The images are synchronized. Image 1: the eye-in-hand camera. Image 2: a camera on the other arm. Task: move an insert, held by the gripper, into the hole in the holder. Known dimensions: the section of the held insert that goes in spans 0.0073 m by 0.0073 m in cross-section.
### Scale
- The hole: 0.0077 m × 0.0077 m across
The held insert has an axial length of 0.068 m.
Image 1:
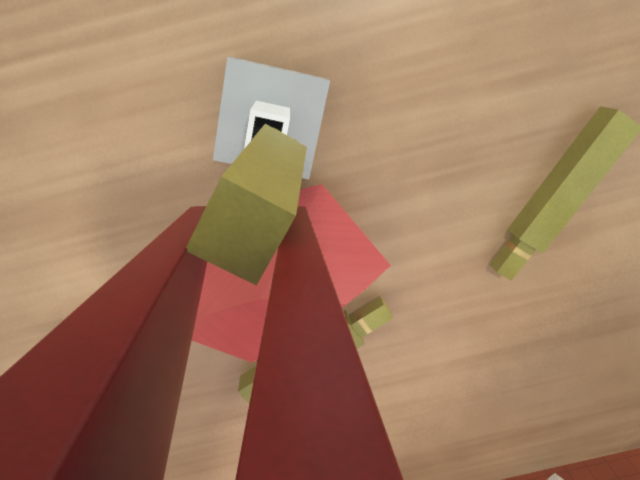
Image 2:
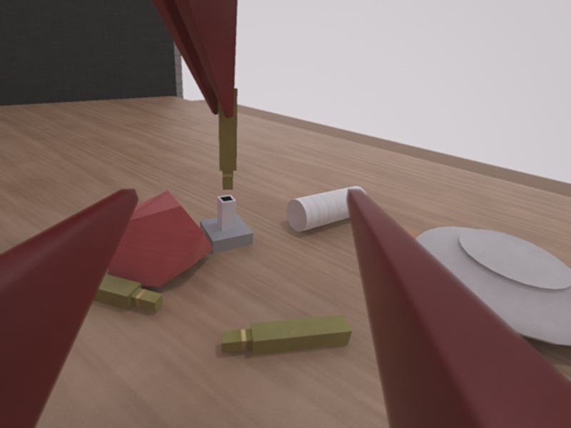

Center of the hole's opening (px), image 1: [266, 133]
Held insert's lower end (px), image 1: [279, 146]
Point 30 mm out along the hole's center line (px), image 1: [261, 154]
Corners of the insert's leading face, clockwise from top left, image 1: [273, 127], [298, 141], [285, 165], [261, 152]
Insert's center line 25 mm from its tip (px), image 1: [270, 166]
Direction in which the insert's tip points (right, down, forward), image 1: [0.00, -0.36, 0.93]
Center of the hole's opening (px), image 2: [226, 198]
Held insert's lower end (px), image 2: [227, 188]
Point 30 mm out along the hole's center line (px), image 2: [227, 160]
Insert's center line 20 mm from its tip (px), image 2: [227, 161]
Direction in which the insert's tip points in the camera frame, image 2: [-0.08, 0.90, 0.43]
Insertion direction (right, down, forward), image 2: [-0.11, 0.87, 0.47]
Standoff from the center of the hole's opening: 11 mm
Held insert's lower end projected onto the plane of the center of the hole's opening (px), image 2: [227, 201]
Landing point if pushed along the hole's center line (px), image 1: [280, 139]

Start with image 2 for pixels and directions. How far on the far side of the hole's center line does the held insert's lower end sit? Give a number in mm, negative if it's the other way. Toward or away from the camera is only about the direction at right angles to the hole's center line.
-4

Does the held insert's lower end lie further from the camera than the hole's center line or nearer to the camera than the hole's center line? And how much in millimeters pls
4 mm nearer

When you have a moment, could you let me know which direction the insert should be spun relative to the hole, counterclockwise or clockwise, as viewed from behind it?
Counterclockwise

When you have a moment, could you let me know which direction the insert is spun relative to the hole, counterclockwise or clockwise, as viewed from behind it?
Clockwise

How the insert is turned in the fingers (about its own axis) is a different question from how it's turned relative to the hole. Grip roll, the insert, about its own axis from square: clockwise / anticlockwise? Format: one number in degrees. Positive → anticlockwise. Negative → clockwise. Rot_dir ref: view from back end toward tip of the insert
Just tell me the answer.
-29.1

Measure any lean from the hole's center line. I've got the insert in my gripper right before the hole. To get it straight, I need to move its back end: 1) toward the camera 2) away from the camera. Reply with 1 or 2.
1

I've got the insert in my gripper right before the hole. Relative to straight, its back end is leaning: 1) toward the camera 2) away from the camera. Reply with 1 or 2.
2

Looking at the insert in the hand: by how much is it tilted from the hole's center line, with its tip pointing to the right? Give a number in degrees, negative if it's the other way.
1.1

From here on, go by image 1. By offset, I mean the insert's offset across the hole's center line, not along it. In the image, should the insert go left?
Yes

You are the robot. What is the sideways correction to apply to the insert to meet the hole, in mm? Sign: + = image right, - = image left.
-4 mm
